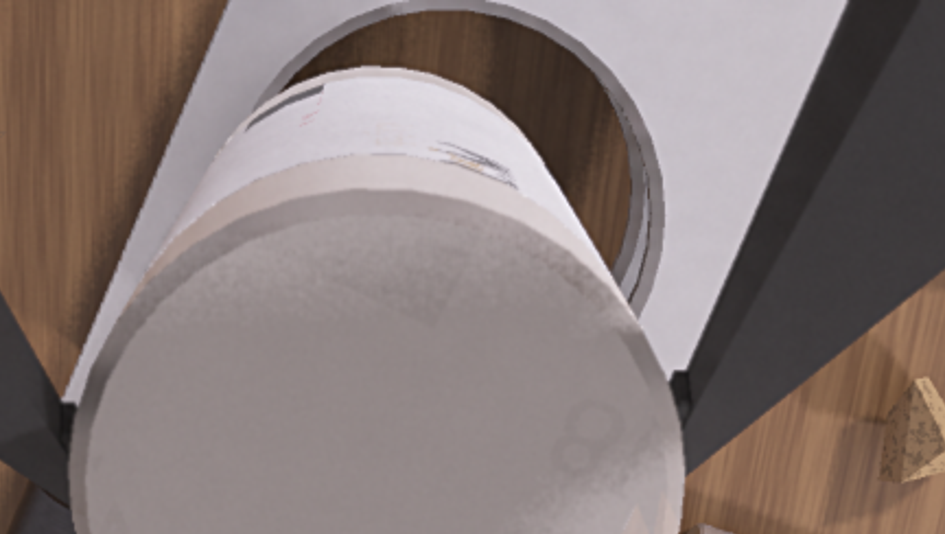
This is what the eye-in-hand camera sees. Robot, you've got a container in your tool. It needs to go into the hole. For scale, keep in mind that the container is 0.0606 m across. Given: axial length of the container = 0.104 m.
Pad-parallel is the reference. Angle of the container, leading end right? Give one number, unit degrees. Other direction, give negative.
1

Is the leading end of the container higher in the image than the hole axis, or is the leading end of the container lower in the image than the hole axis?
lower

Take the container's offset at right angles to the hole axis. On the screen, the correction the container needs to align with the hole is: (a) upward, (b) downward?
(a) upward

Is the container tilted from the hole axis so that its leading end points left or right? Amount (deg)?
1 degree left
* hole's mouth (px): (442, 230)
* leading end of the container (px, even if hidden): (376, 260)
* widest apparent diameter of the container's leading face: 351 px
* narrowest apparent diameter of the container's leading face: 345 px
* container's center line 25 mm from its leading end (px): (376, 300)
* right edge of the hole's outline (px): (651, 232)
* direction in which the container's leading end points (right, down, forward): [0.01, -0.39, 0.92]

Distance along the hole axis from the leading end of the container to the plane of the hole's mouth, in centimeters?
Unclear when looking along the axis: roughly 0.00 to 1.50 cm. A side view would help.
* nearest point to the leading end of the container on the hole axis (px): (442, 240)
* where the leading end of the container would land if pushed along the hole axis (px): (378, 249)
